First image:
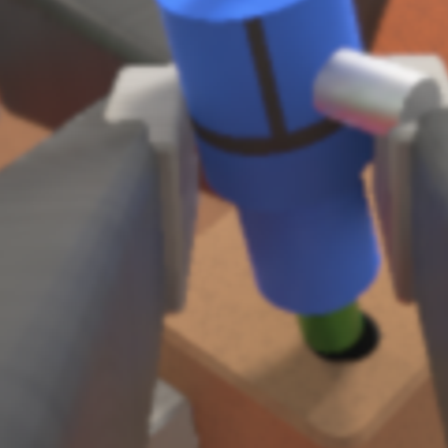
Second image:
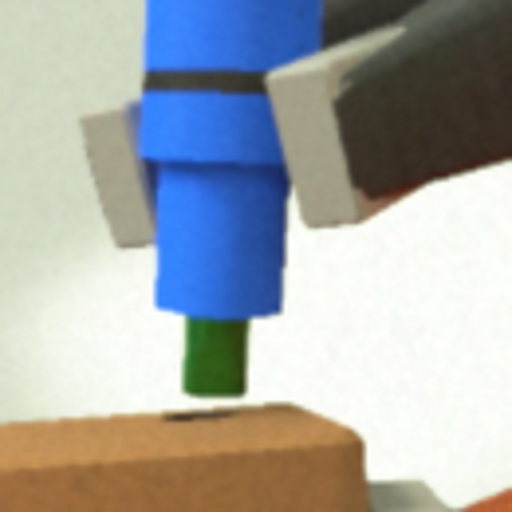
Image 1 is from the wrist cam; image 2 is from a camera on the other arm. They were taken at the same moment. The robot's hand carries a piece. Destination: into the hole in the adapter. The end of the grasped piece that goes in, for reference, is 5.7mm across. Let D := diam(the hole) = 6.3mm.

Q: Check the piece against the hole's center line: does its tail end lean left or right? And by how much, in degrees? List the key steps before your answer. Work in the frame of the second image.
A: Tip at (213, 394)
30 mm back along its center line: (232, 36)
If it were straight, that would be at (189, 42)
The difference has a component of 42.1 px right
At about 11.98 px/mm, that's 42.1 / 11.98 = 3.5 mm
Its tail end leans asin(3.5 / 30) = 7° that way, so its tip points left
Answer: right, 7°
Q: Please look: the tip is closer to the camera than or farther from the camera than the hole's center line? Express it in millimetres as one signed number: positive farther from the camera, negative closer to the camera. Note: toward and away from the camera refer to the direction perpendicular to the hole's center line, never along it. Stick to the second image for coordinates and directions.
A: 0.0
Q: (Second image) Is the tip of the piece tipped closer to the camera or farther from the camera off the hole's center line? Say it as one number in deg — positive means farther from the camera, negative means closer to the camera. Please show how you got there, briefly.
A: If it were straight, the piece would be seen about 85° from end-on
It's seen about 79° from end-on
Its tail end leans 85 - 79 = 6° closer to the camera, so its tip points farther from the camera
Answer: 6
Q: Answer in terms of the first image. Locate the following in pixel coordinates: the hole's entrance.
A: (343, 334)
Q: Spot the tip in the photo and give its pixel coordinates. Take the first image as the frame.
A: (331, 327)
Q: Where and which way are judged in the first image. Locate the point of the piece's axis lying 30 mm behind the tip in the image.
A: (265, 46)
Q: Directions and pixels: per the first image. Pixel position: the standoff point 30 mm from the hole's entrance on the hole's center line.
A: (338, 52)
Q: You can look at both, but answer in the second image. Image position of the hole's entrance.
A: (199, 415)
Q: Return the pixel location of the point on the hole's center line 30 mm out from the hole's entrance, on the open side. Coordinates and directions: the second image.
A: (174, 64)
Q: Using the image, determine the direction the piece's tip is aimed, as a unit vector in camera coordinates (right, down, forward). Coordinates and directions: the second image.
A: [-0.04, 0.99, 0.12]
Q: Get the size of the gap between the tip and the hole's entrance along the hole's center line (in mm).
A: 1.7 mm
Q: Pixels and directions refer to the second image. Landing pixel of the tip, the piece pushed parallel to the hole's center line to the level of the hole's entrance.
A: (215, 414)
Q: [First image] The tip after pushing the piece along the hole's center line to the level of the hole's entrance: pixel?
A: (332, 342)
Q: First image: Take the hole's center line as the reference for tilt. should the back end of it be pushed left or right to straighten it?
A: right
